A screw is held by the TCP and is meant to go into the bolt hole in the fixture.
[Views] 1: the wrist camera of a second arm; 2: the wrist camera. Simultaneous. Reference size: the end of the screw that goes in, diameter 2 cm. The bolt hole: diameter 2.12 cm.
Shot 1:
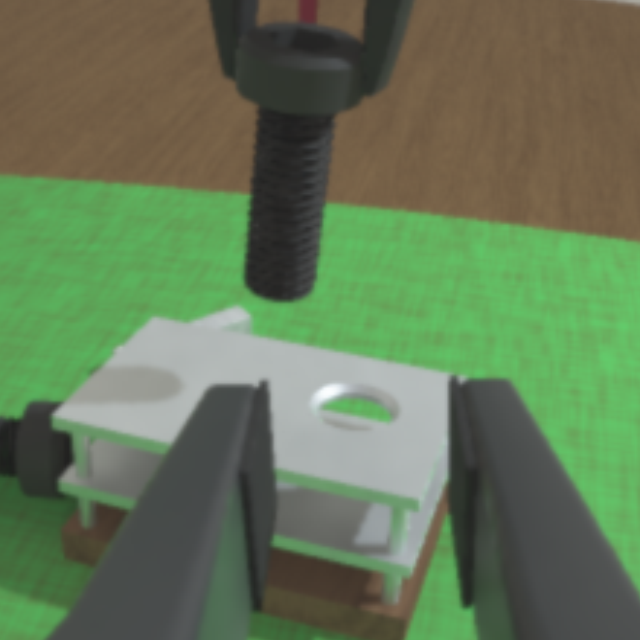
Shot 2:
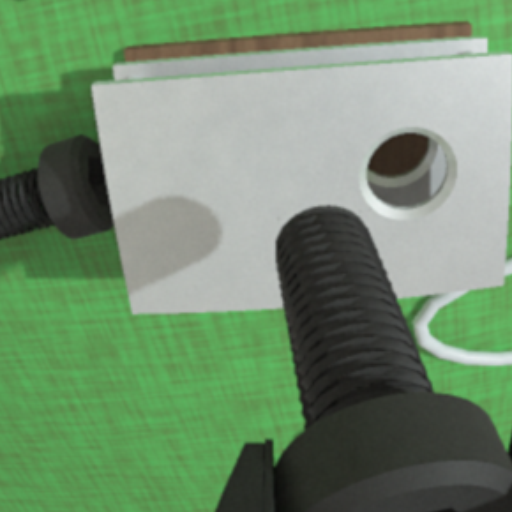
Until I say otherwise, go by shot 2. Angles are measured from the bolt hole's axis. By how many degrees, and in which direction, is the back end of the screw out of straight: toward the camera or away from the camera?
8°, away from the camera

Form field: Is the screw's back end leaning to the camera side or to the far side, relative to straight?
The back end leans 8° to the far side.

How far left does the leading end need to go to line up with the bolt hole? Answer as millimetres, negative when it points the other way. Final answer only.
-23

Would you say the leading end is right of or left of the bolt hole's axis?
left

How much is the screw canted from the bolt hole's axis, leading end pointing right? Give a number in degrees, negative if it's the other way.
-4

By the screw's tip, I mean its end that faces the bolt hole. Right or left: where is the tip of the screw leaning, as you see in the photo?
left

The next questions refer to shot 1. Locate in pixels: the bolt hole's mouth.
(355, 406)

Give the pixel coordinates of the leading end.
(278, 284)

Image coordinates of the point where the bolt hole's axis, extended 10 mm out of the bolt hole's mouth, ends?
(357, 375)

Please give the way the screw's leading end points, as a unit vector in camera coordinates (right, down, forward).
[-0.11, 0.77, 0.63]

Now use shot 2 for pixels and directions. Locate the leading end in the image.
(322, 244)

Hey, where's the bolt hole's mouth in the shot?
(408, 174)

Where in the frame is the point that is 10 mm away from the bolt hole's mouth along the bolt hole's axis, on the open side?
(416, 190)

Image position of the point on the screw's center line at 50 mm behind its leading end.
(377, 434)

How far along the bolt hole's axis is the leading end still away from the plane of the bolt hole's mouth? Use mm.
33 mm

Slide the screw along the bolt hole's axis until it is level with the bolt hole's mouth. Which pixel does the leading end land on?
(314, 181)

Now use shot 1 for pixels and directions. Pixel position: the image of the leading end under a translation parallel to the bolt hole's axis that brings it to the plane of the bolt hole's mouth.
(275, 389)
